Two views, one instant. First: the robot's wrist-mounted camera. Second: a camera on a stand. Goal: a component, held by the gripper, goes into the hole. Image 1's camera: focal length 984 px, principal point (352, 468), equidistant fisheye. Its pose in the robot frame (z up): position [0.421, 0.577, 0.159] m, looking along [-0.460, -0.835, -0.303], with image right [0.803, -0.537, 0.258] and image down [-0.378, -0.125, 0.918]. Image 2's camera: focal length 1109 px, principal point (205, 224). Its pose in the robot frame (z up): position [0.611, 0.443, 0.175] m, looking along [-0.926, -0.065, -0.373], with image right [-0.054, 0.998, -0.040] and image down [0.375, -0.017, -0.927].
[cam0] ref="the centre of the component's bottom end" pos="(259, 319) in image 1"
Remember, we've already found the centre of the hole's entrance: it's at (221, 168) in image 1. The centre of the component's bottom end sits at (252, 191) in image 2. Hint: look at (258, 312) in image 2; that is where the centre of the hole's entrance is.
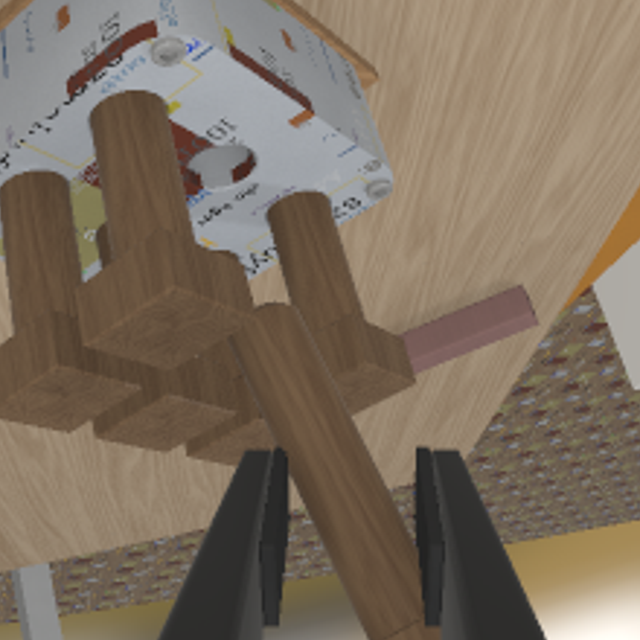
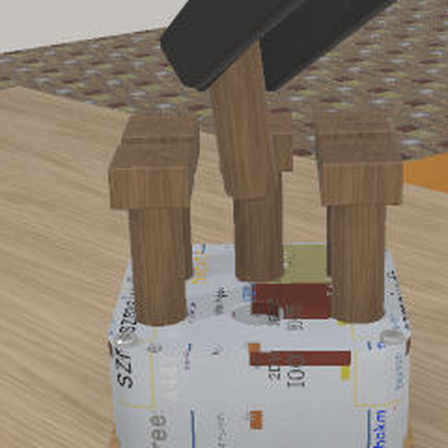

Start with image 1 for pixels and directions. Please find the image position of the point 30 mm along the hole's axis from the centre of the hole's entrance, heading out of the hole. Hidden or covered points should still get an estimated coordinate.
(252, 290)
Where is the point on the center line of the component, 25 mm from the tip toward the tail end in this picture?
(314, 431)
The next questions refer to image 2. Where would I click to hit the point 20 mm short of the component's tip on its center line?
(241, 123)
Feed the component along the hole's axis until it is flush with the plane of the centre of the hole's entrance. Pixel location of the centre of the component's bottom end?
(255, 311)
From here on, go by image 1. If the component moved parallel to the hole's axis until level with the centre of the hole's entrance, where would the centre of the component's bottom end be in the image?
(222, 171)
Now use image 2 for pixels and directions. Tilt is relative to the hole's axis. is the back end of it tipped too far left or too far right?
left
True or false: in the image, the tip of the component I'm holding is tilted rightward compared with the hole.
True
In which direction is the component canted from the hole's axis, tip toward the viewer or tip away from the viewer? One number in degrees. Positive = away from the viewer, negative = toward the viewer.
8
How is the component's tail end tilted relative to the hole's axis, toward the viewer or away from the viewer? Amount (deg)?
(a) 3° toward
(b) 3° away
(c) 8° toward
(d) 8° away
c
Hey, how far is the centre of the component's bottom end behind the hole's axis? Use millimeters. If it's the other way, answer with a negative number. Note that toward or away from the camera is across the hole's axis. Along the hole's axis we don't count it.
0.6
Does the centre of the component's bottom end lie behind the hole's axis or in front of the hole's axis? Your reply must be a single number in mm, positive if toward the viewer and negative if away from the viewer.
-0.6
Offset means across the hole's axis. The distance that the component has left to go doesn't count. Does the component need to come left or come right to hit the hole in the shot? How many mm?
Right, 0.9 mm
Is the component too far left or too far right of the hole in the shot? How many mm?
Left, 0.9 mm
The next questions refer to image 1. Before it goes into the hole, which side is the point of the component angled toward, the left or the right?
It's angled toward the left.
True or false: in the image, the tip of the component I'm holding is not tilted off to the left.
False
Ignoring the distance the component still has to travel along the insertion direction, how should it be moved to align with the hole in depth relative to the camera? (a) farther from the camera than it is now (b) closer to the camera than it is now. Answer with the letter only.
b
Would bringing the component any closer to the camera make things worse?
No
